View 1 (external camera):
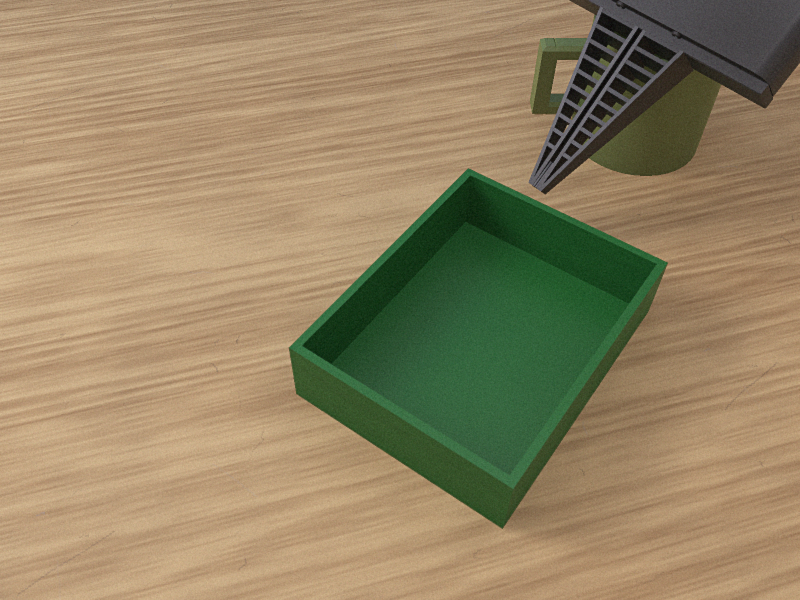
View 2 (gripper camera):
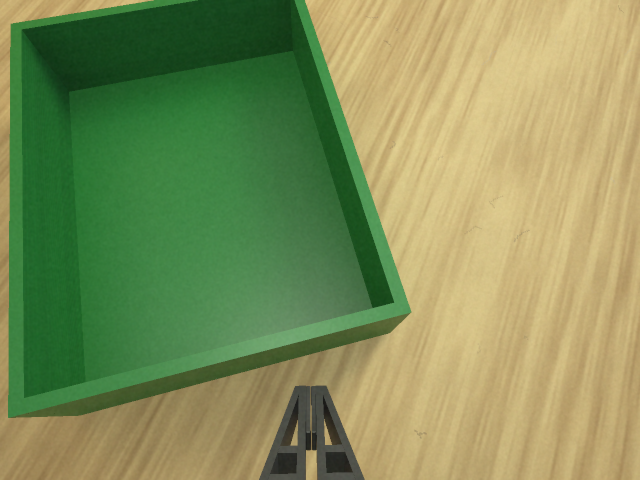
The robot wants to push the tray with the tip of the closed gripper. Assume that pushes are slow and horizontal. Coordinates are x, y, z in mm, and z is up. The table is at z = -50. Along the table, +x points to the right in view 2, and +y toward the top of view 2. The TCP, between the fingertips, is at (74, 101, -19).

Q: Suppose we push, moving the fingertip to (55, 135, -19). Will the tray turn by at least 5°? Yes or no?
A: No

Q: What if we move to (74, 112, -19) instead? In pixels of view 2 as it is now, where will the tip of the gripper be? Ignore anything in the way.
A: (310, 353)

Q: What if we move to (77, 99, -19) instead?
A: (320, 400)

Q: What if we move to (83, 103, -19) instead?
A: (338, 387)

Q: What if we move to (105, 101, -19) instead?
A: (415, 394)
